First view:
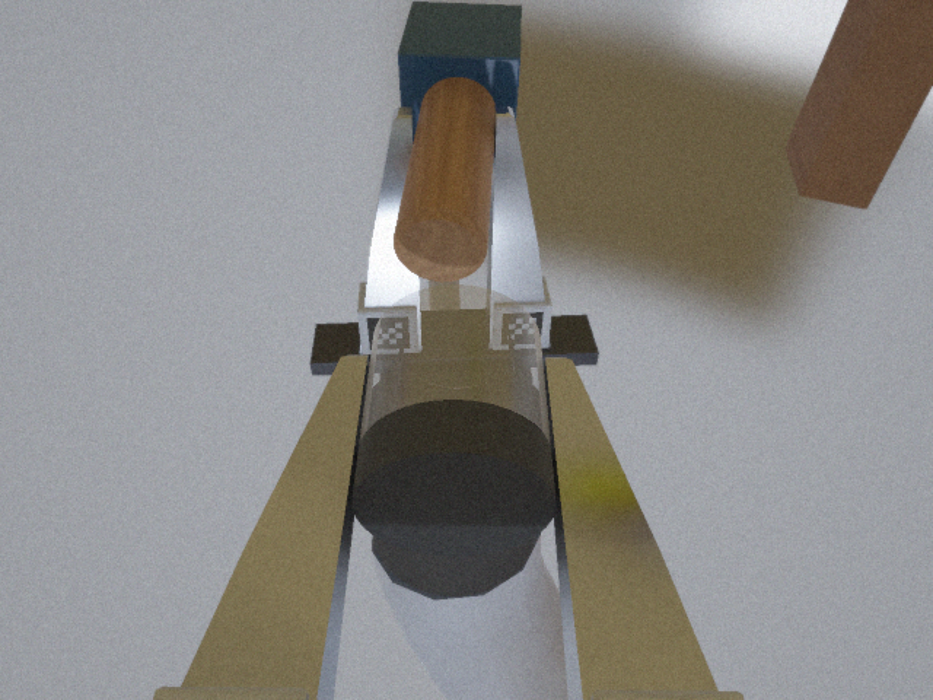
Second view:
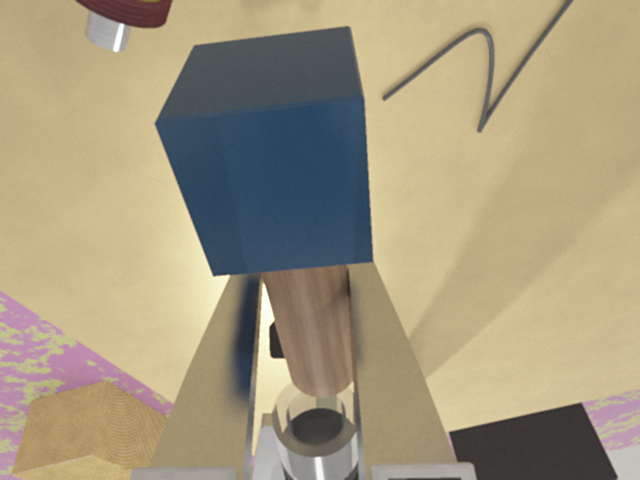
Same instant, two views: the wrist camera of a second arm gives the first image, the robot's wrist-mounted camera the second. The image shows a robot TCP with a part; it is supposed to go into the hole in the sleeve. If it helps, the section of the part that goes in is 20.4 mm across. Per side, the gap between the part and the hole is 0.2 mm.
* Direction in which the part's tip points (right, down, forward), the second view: [0.11, 0.74, 0.66]
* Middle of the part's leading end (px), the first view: [439, 251]
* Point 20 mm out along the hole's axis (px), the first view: [458, 273]
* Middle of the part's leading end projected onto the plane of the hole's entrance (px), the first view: [434, 354]
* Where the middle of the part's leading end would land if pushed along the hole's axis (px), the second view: [328, 418]
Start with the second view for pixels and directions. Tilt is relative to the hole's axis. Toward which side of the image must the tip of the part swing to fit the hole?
Left
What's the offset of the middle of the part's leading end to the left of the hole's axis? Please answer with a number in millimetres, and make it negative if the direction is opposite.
-4
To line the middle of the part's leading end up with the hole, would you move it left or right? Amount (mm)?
4 mm left
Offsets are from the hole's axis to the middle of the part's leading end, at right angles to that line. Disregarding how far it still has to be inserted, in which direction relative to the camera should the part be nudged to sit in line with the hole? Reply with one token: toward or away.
away
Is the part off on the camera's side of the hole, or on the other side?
the camera's side
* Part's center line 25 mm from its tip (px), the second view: [313, 316]
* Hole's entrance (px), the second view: [315, 412]
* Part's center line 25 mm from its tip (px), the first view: [448, 184]
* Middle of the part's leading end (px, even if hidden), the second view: [323, 369]
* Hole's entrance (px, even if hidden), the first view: [457, 346]
